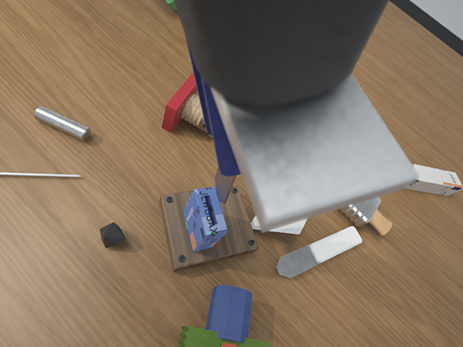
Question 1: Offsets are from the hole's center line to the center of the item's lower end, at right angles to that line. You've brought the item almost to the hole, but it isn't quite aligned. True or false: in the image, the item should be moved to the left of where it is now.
True
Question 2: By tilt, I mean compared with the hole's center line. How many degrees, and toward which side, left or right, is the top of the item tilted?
8 degrees, left
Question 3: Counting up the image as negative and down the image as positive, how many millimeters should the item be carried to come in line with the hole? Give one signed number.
+5.3 mm
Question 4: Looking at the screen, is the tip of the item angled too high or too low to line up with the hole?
Too low
